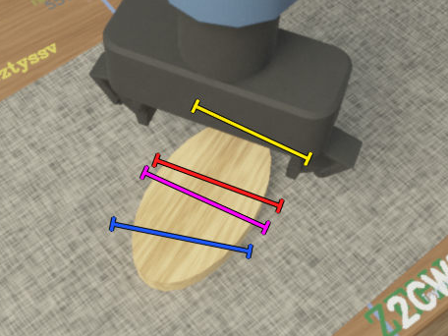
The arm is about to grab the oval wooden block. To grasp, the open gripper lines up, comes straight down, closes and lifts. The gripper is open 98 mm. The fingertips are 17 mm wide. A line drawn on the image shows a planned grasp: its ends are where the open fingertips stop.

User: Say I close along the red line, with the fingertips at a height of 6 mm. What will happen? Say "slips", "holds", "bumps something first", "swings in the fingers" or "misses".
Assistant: holds
